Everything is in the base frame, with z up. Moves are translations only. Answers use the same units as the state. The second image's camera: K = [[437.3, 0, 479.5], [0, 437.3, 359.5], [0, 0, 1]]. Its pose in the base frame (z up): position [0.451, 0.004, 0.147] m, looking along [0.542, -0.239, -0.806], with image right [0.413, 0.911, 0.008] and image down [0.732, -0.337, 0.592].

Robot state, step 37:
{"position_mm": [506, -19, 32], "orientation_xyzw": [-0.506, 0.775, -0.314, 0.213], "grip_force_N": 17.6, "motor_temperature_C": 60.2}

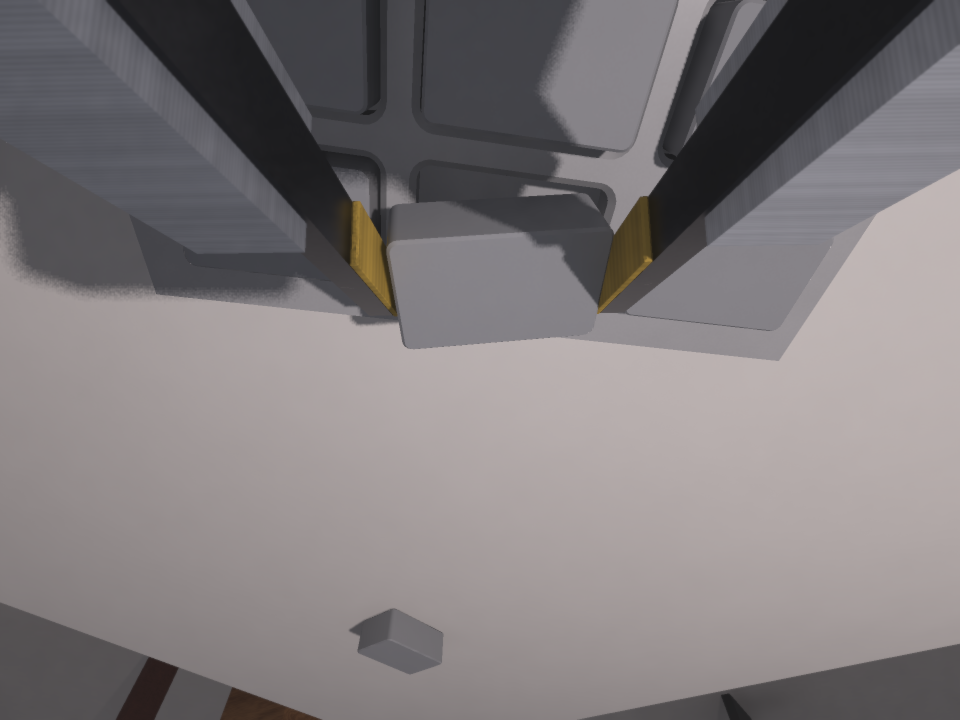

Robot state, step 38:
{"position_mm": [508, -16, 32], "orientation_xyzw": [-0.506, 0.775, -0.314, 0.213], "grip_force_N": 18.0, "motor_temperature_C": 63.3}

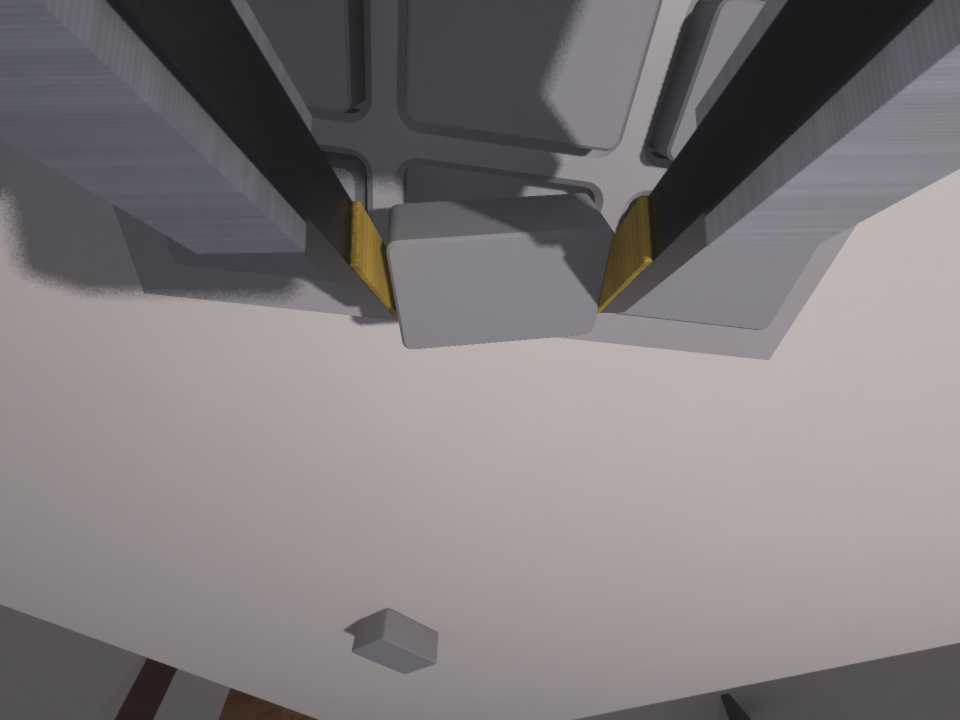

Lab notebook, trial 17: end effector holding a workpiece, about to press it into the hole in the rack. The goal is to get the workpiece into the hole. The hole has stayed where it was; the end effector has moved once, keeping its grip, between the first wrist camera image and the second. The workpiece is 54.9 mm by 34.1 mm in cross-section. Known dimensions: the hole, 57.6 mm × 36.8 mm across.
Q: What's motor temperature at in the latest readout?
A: 63.3 C
